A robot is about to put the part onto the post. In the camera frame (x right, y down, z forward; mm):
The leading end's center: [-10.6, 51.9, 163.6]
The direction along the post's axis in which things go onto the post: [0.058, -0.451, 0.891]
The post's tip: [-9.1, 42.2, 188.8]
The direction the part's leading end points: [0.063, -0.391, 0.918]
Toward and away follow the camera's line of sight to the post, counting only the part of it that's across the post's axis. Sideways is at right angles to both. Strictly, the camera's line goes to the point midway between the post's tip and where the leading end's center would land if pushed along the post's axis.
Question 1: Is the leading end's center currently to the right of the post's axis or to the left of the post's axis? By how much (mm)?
0 mm

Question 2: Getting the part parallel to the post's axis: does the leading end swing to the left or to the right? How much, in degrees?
left, 1°

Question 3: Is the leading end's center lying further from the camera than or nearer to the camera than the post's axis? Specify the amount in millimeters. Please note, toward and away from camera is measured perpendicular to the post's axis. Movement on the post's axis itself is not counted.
nearer, 3 mm

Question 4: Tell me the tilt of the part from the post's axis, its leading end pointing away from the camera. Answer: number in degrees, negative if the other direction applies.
4
